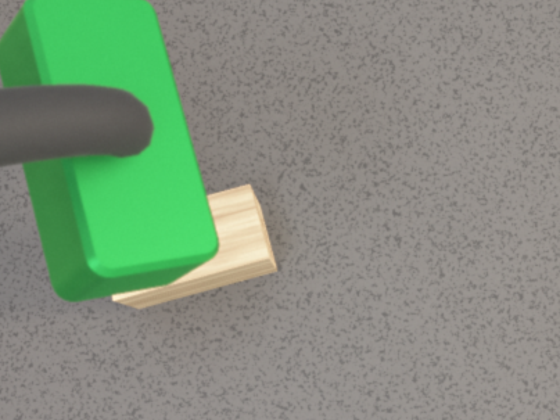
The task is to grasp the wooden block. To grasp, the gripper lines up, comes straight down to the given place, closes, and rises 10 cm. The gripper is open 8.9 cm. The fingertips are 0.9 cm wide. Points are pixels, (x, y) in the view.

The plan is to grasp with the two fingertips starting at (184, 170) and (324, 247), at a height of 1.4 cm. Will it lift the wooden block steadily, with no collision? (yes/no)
no
